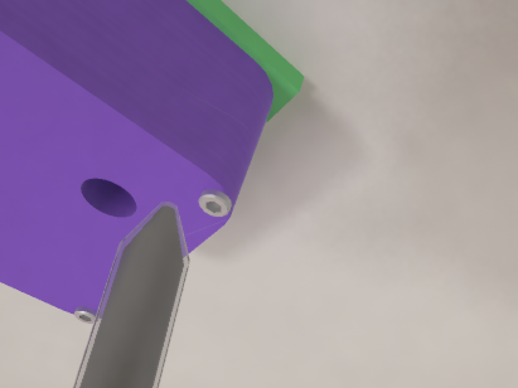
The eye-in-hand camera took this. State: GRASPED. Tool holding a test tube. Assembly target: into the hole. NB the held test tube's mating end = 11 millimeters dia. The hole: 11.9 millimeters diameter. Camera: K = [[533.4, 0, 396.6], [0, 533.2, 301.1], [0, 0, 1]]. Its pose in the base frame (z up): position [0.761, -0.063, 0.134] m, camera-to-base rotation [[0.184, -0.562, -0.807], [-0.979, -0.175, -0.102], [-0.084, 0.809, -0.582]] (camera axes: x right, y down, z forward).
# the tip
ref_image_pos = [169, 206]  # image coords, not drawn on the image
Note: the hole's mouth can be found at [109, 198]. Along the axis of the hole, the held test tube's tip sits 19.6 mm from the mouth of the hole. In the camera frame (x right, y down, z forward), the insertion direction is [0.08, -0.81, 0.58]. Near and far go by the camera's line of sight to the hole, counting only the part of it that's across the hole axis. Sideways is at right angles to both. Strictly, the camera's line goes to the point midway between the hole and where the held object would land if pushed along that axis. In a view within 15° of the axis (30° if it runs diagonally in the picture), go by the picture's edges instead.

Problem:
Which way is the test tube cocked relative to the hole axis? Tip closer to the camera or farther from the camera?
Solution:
Closer
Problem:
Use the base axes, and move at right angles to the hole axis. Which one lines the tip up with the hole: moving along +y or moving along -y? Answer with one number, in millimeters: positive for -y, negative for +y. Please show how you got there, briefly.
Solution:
Move right ≈ -9.9 mm, along [-0.46, -0.89, 0.00]
Move farther from the camera ≈ 31.6 mm, along [-0.89, 0.46, 0.00]
y: -9.9 × -0.89 + 31.6 × 0.46 = 23.3 mm
=> -23.3
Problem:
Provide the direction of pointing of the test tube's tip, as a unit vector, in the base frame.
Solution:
[0.15, 0.07, -0.99]
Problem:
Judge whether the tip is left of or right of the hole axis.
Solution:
Right
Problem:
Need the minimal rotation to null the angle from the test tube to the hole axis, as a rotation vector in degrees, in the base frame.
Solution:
[-4, 9, 0]
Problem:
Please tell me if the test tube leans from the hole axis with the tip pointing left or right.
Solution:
Left
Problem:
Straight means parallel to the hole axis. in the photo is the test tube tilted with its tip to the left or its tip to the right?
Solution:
left
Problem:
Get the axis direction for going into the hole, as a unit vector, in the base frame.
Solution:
[0.00, 0.00, -1.00]
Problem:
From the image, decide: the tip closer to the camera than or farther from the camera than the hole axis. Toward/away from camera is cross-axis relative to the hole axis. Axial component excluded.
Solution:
Closer
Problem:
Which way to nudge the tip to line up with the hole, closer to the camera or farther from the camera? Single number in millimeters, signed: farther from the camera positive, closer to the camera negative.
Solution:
31.6
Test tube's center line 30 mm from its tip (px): [122, 370]
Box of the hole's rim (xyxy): [80, 178, 136, 217]
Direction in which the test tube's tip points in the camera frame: [0.04, -0.90, 0.44]
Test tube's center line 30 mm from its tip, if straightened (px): [98, 355]
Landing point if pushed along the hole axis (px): [202, 135]
